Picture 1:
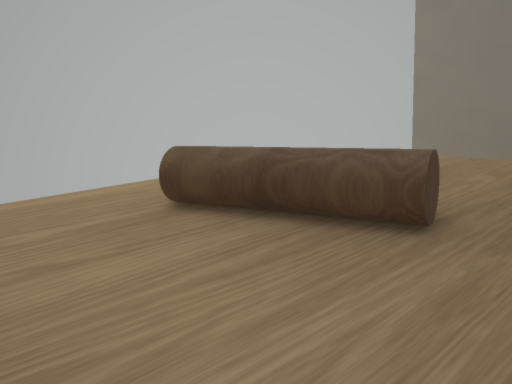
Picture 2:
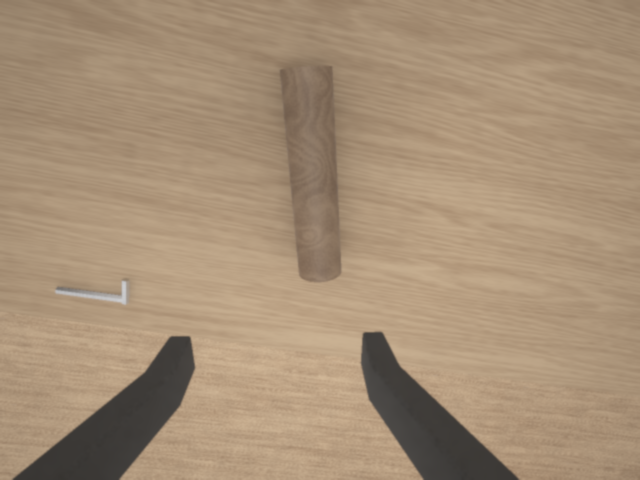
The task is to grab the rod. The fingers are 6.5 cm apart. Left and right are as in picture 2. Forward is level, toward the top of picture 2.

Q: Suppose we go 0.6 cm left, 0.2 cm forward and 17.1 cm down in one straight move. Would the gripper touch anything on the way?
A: Yes.
